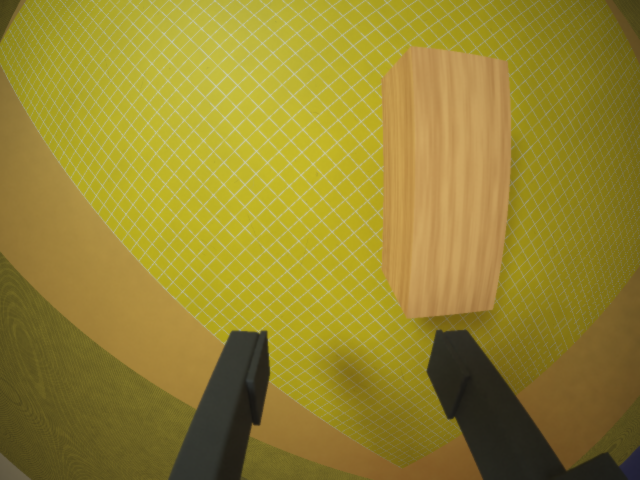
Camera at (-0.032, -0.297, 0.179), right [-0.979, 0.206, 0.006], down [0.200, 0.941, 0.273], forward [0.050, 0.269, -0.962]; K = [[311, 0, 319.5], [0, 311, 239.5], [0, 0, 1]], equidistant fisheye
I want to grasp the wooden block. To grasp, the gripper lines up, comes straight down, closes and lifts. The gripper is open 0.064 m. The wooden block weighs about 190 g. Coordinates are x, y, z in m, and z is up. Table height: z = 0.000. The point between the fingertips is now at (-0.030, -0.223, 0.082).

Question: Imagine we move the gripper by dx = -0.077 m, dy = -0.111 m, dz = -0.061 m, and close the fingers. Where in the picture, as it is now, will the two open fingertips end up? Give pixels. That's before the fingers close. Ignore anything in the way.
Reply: (384, 56) and (493, 75)

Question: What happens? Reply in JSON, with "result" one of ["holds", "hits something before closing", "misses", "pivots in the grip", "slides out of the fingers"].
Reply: {"result": "holds"}

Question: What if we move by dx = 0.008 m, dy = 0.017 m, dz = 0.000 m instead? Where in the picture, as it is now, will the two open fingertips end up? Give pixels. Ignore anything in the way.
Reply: (262, 387) and (413, 386)

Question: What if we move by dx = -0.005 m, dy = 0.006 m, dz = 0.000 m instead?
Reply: (286, 362) and (443, 359)

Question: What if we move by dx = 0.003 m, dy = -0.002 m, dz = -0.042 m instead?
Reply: (274, 300) and (400, 301)
